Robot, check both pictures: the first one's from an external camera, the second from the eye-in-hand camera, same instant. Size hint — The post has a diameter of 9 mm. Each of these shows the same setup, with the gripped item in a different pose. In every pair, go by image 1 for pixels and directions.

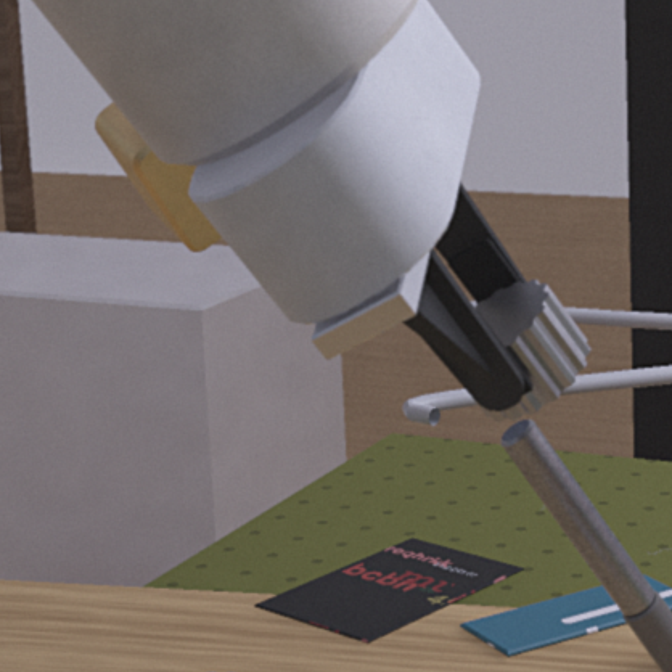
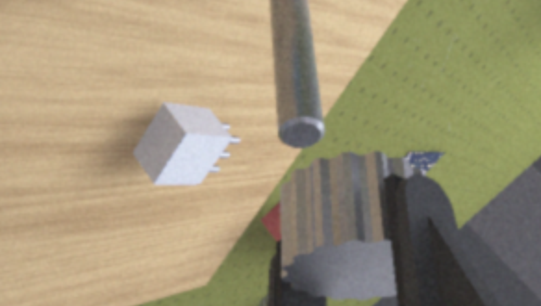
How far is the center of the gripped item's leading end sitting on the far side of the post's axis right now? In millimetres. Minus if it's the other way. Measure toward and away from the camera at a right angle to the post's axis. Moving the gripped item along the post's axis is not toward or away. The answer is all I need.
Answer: -4.3
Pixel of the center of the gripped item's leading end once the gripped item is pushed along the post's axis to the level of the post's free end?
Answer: (558, 408)
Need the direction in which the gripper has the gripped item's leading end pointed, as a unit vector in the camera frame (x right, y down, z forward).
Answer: [0.56, 0.75, 0.36]
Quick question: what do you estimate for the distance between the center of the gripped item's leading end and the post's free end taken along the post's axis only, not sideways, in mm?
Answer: 9.0

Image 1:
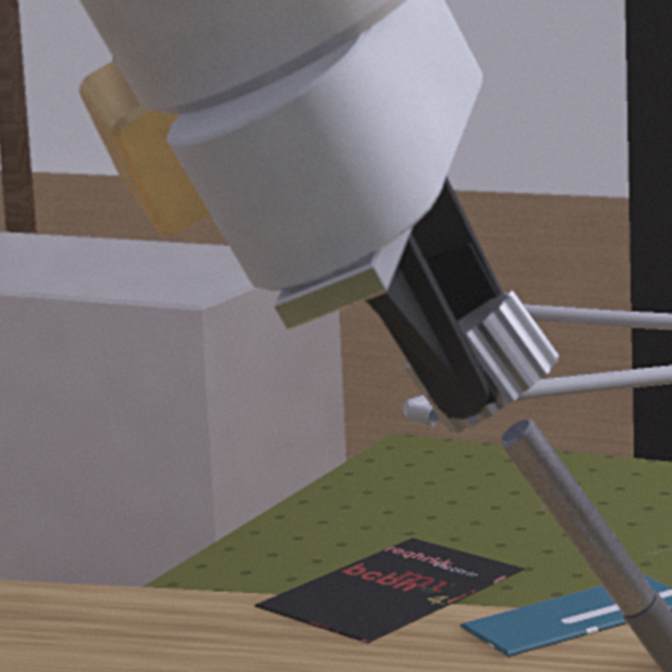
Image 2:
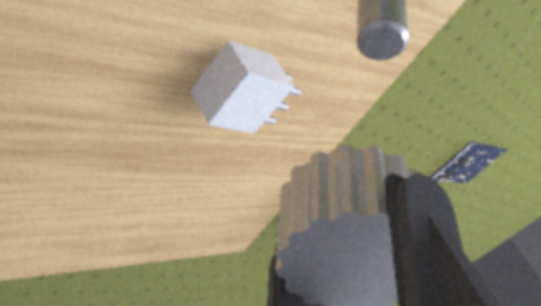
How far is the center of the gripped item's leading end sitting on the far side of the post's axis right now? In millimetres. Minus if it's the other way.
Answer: -23.2
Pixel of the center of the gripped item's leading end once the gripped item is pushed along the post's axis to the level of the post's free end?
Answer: (549, 457)
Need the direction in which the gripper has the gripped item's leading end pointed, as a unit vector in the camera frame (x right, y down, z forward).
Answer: [0.58, 0.81, 0.07]
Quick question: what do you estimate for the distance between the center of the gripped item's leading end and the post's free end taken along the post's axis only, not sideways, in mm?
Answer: 17.7

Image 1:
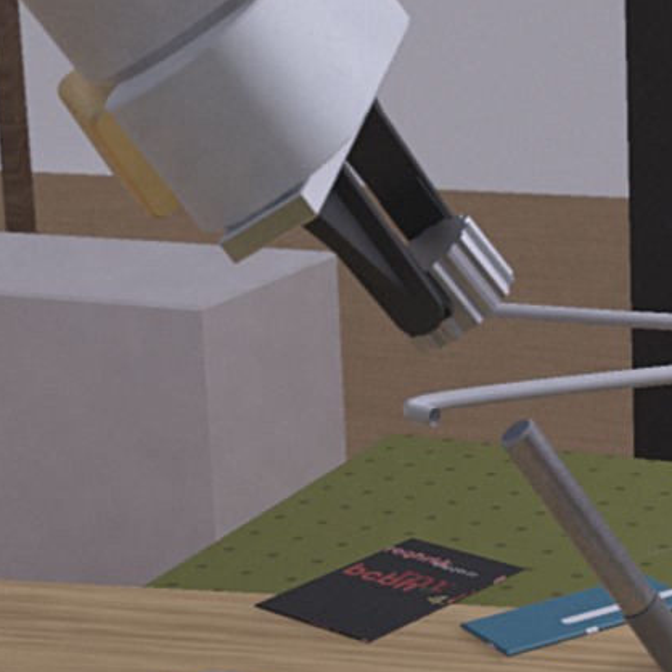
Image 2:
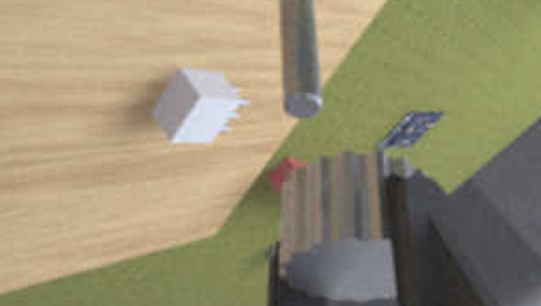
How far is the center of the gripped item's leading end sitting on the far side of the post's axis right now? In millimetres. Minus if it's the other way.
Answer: +9.4
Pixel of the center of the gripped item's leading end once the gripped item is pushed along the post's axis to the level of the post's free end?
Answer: (528, 401)
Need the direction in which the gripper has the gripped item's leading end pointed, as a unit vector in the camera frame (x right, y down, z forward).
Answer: [0.60, 0.75, 0.27]
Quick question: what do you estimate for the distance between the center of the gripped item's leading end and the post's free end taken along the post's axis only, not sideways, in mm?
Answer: 26.9

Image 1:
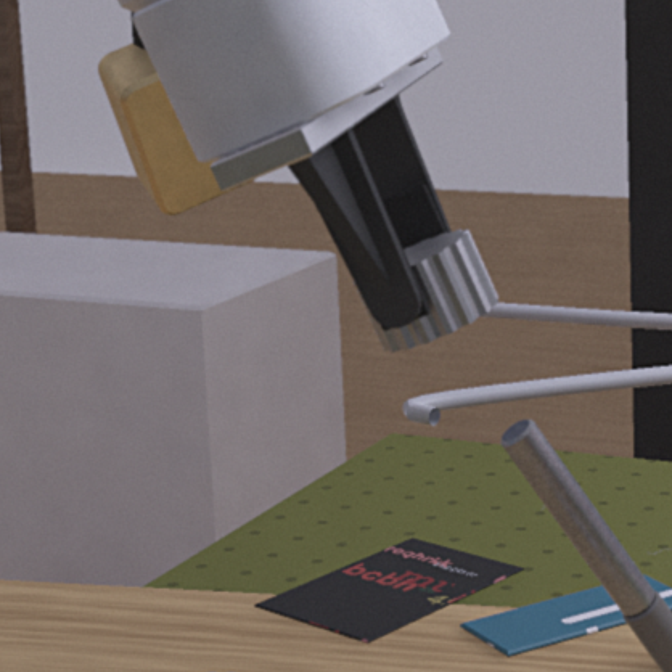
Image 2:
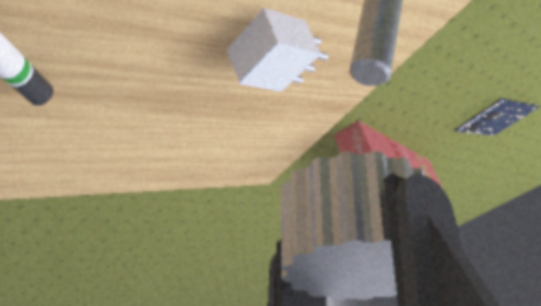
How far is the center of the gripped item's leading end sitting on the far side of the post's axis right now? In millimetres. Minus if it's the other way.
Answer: +2.8
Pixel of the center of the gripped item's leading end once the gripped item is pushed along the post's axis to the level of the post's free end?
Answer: (514, 425)
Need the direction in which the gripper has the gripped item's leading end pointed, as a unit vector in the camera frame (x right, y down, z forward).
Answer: [0.40, 0.90, 0.14]
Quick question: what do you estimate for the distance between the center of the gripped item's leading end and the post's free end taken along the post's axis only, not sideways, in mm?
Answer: 29.6

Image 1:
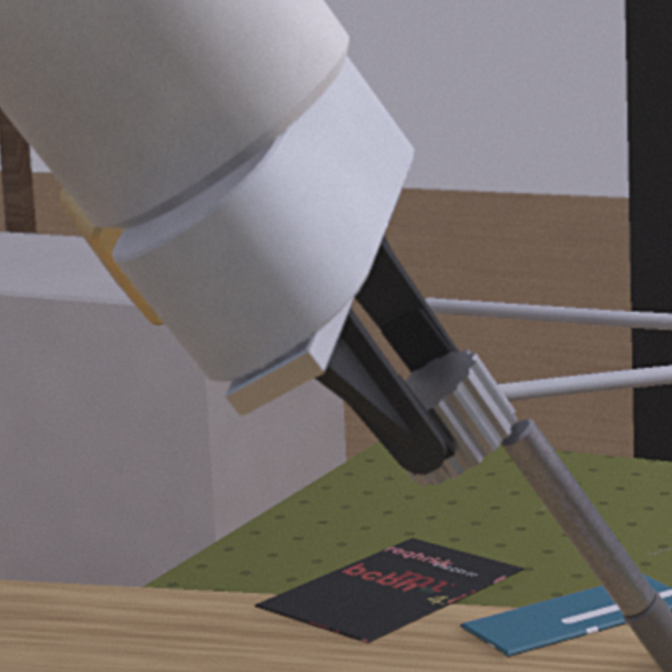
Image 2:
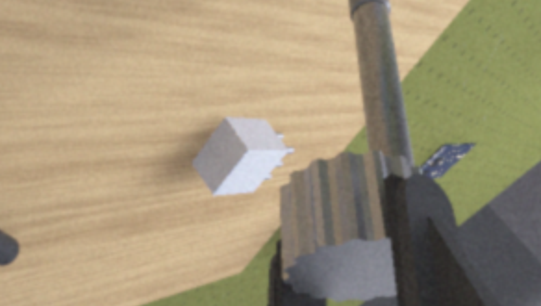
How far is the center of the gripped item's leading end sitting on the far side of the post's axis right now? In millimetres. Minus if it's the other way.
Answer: +4.5
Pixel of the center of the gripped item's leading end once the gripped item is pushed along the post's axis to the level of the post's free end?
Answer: (470, 454)
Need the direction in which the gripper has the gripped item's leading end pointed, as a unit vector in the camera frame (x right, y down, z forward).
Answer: [0.54, 0.80, 0.27]
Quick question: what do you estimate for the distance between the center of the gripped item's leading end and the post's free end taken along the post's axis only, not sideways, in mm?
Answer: 2.4
